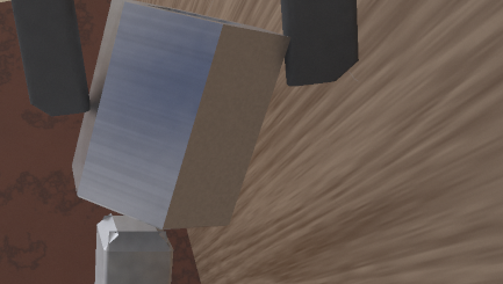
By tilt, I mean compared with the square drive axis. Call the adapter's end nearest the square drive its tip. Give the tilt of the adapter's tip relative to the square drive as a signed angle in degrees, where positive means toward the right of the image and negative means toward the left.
-12°
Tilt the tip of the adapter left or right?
Right
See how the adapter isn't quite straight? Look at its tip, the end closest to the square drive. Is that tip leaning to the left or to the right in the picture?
Left
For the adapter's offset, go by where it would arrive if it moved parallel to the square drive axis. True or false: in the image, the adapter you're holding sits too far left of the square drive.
False
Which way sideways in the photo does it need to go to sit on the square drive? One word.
left
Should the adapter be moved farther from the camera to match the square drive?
Yes
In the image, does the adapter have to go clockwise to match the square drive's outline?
No.
